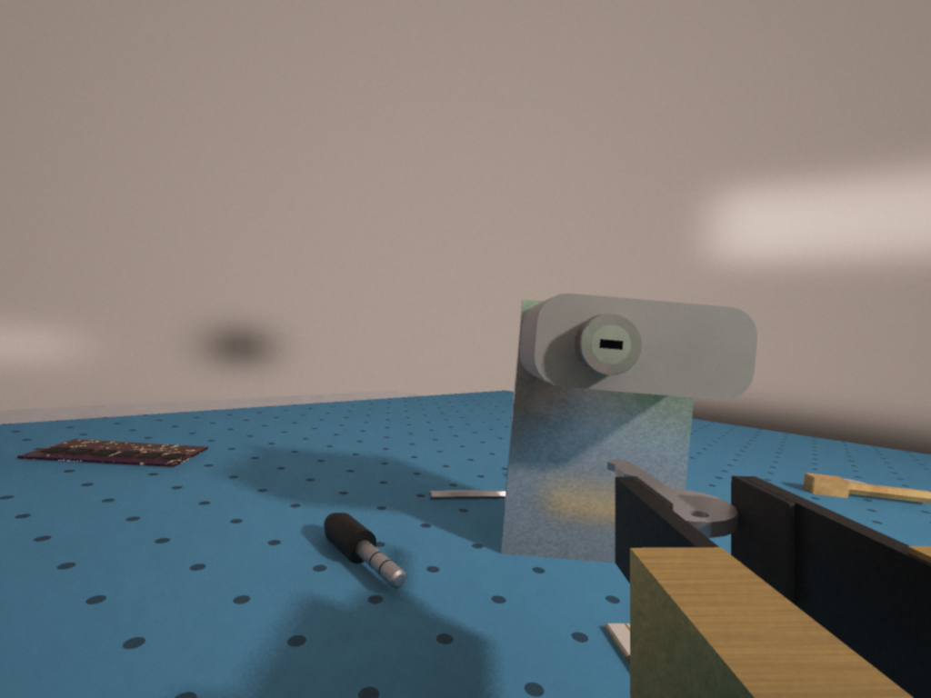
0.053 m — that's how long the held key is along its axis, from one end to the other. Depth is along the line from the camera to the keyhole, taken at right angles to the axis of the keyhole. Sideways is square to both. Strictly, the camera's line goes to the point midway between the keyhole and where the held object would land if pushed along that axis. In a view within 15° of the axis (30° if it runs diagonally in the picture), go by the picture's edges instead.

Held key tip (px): (614, 462)
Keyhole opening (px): (611, 344)
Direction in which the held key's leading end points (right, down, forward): [-0.07, -0.03, 1.00]
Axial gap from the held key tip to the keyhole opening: 6 mm
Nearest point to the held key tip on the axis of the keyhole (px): (617, 344)
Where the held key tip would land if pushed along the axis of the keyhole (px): (608, 458)
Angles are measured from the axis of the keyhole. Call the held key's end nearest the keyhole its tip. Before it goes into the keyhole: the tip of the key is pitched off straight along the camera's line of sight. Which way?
Toward the lens
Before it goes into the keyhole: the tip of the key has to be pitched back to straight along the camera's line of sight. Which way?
Away from the lens
